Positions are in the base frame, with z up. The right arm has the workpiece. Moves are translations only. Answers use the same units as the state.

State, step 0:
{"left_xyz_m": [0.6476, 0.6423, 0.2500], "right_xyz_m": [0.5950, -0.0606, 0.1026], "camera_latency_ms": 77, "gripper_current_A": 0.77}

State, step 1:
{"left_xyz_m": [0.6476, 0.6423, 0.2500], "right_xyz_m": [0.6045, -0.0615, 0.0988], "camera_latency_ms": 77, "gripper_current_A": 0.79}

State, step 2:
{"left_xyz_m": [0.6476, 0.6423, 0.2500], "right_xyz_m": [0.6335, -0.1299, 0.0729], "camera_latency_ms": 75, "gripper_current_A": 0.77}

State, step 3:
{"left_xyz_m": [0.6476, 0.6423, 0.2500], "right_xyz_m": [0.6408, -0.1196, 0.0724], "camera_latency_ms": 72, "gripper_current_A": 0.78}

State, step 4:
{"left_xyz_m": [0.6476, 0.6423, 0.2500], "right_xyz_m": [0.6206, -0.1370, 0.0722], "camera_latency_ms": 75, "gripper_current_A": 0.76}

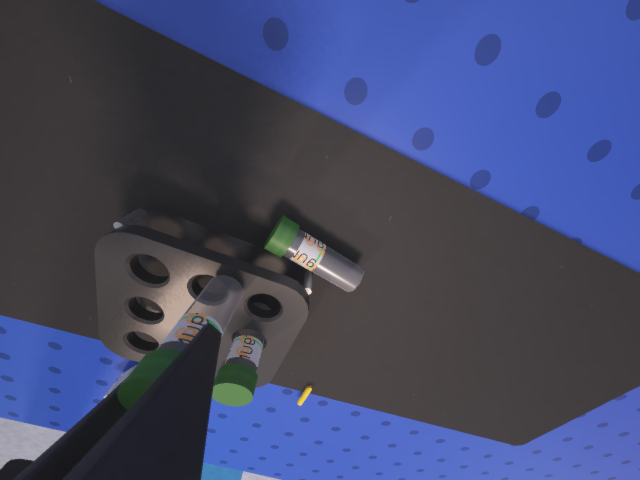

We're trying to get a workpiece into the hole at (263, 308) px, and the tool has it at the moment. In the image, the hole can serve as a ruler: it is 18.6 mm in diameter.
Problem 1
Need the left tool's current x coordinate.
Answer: 0.6476

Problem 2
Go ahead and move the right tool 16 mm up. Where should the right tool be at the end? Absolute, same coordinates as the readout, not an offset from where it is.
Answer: [0.6206, -0.1370, 0.0882]

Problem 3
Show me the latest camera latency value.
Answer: 75 ms
